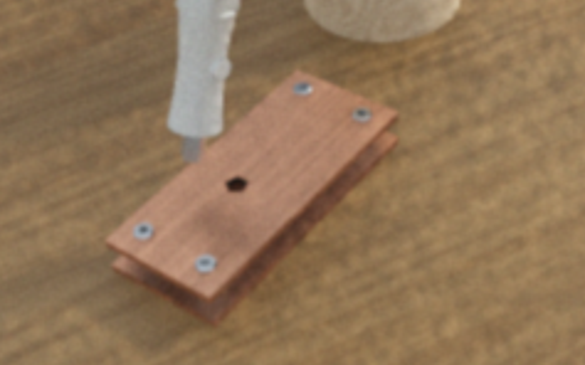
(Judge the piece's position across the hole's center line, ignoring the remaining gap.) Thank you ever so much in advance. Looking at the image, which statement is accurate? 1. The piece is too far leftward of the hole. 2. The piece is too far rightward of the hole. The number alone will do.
1
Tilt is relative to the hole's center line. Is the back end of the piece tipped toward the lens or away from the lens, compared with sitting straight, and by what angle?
Away from the lens, 16°
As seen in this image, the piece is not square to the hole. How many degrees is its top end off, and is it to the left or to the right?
14 degrees, to the right
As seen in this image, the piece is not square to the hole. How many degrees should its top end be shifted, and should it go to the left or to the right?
14 degrees, to the left
